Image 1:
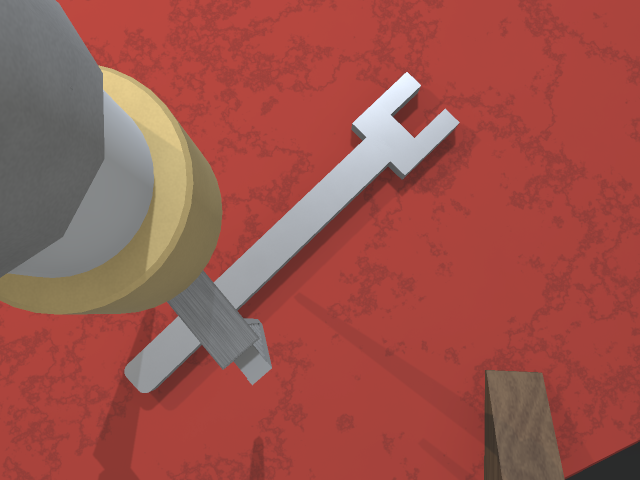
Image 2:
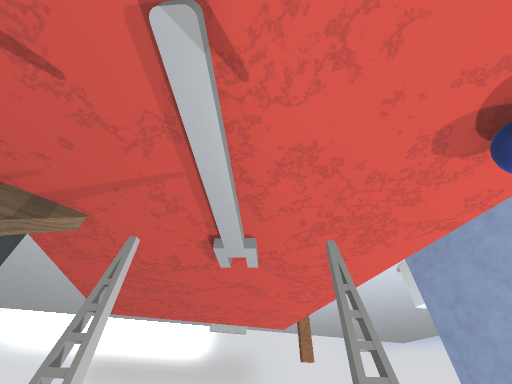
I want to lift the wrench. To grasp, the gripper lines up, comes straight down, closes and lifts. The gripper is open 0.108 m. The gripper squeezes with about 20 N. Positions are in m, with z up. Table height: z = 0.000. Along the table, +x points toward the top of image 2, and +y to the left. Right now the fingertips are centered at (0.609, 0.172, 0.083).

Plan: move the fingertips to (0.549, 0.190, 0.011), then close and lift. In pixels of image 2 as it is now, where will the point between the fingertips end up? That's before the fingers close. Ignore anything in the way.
(225, 207)

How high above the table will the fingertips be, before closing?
0.011 m

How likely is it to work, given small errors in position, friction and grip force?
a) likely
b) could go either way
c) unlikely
a
